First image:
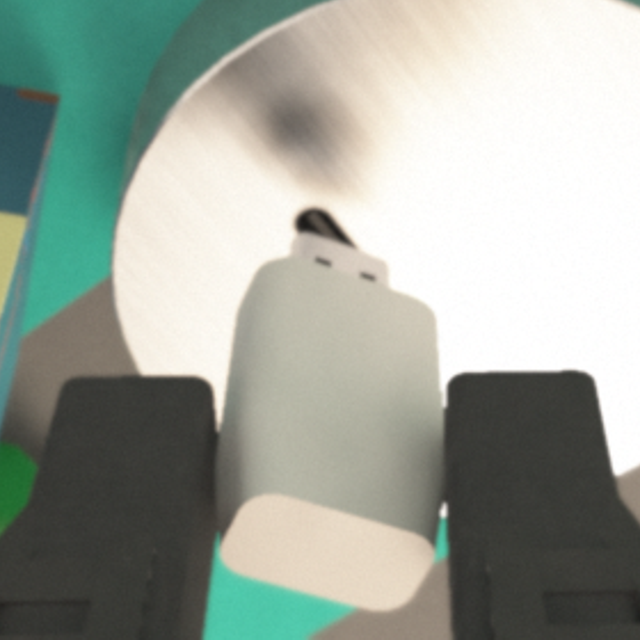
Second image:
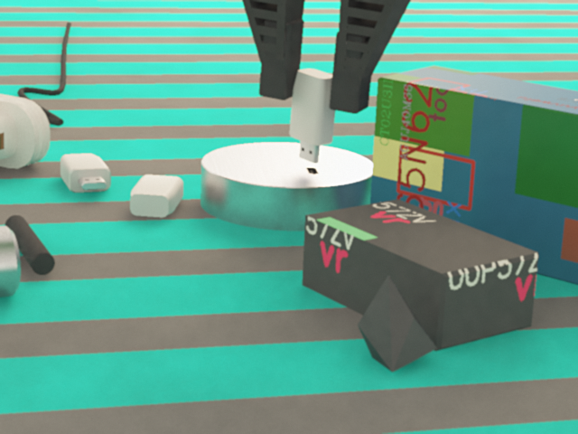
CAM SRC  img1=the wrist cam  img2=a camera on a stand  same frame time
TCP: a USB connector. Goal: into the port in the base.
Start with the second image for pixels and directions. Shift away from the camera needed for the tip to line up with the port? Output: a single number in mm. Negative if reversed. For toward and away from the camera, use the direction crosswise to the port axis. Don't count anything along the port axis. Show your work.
The second image: tip at (308, 160), port at (312, 170)
The first image: tip at (340, 255), port at (333, 246)
Let g be the gap along the axis, d the offset away from the second image's camera, and s the offset to the right in the second image
s ≈ -1.3 mm
In the second image it looks 3.3 mm out along the axis: 0.97 g + 0.26 d = 3.3
In the first image it looks 0.7 mm out along the axis: 0.62 g + 0.72 d + 0.3 s = 0.7
Solving: g = 3.9 mm, d = -1.8 mm
So: 1.8
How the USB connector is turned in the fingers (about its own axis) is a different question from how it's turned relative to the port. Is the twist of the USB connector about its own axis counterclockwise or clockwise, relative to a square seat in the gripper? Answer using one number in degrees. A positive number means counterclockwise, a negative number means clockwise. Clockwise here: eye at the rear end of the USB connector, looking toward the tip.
-24
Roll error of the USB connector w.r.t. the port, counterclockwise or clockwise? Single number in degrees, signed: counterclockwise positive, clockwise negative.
35
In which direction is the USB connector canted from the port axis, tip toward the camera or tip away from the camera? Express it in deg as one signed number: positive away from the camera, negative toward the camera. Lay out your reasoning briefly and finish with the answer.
Tip at (308, 160)
20 mm back along its center line: (314, 99)
If it were straight, that would be at (311, 99)
The difference has a component of 0.4 px toward the camera
At about 0.65 px/mm, that's 0.4 / 0.65 = 0.6 mm
Its rear end leans asin(0.6 / 20) = 2° that way, so its tip points away from the camera
So: 2
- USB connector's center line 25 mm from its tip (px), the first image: (329, 508)
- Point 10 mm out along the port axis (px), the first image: (336, 330)
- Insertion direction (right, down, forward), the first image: [-0.07, -0.49, 0.87]
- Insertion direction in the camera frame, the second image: [-0.04, 0.96, 0.29]
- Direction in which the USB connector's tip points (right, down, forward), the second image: [-0.08, 0.94, 0.32]
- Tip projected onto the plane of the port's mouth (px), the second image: (308, 172)
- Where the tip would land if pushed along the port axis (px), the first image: (339, 224)
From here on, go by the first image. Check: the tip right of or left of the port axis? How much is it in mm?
Right, 0.5 mm
